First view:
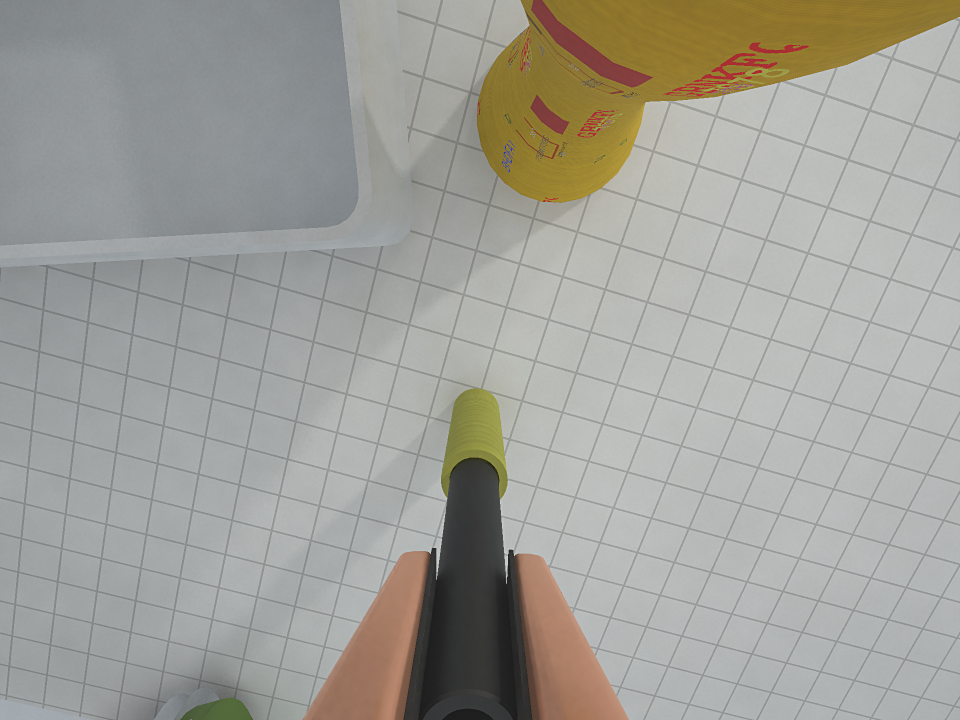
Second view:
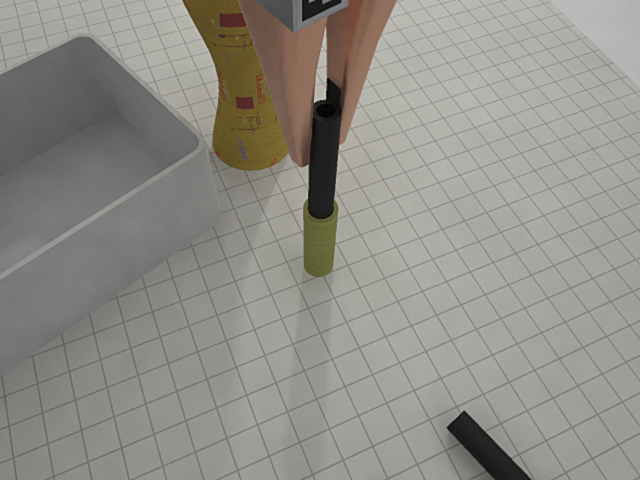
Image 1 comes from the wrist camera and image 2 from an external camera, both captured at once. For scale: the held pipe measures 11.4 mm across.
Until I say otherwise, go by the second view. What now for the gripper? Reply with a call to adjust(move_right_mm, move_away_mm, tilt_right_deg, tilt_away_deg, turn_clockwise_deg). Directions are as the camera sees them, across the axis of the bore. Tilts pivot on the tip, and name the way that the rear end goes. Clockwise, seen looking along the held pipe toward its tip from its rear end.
adjust(0.0, 0.1, 0, 0, 0)
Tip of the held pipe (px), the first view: (474, 483)
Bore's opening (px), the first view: (474, 480)
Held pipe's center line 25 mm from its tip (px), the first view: (472, 548)
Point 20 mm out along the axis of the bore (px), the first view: (473, 528)
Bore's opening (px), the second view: (320, 208)
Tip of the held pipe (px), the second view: (320, 206)
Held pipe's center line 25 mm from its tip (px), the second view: (322, 171)
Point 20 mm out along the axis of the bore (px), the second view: (321, 180)
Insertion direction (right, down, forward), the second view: [-0.02, 0.51, 0.86]
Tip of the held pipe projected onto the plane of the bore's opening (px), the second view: (320, 208)
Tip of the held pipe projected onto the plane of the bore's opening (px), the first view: (474, 480)
